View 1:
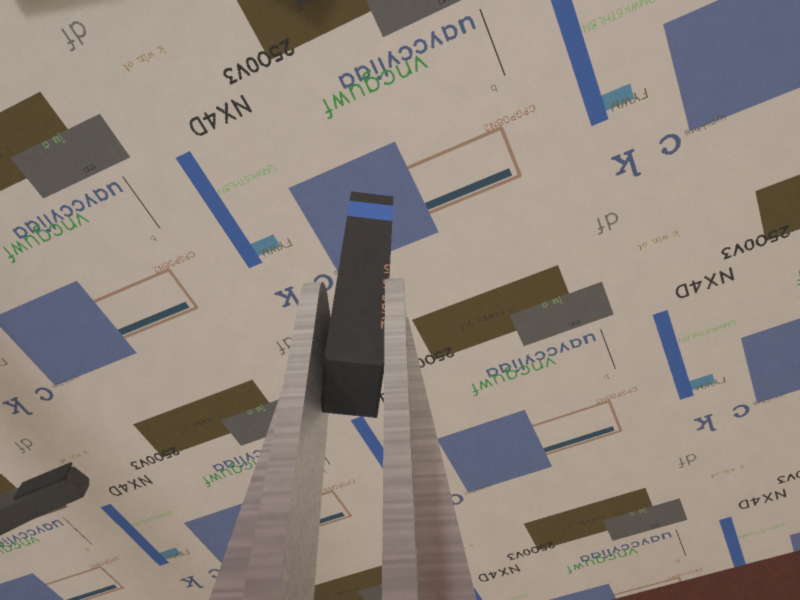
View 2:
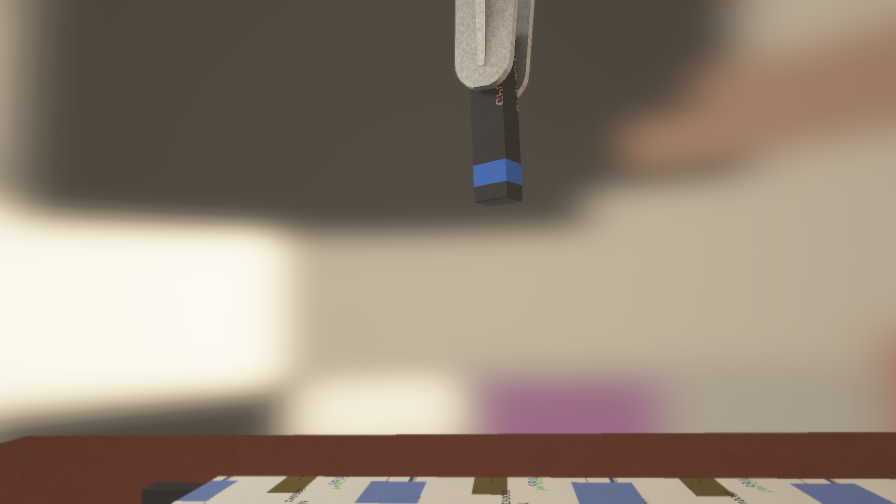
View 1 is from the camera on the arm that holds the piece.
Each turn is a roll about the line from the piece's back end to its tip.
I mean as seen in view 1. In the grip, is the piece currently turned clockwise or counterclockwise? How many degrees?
10 degrees clockwise

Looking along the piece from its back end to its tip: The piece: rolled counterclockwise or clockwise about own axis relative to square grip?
clockwise
